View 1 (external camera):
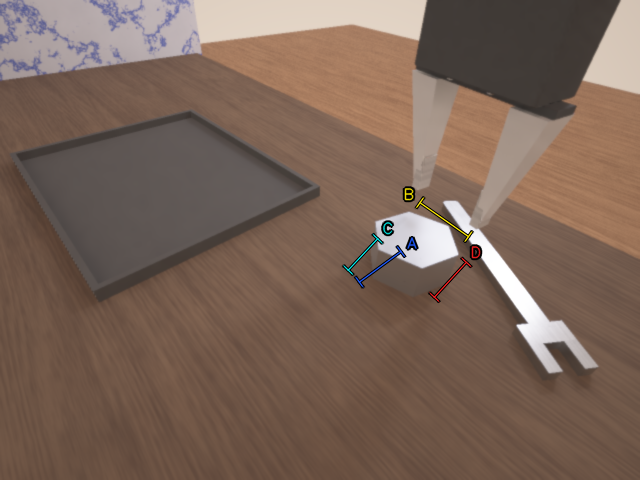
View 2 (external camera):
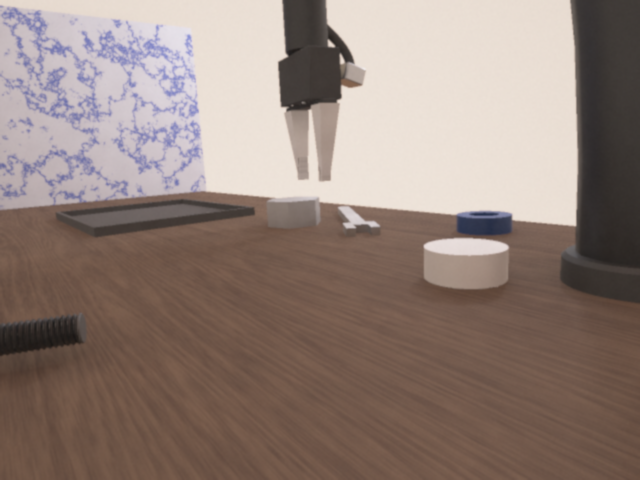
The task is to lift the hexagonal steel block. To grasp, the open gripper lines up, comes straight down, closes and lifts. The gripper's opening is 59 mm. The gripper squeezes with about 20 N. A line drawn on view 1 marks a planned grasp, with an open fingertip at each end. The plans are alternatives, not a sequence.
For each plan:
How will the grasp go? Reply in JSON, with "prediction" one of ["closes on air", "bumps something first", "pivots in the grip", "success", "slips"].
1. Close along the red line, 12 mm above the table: {"prediction": "slips"}
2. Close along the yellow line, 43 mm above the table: {"prediction": "closes on air"}
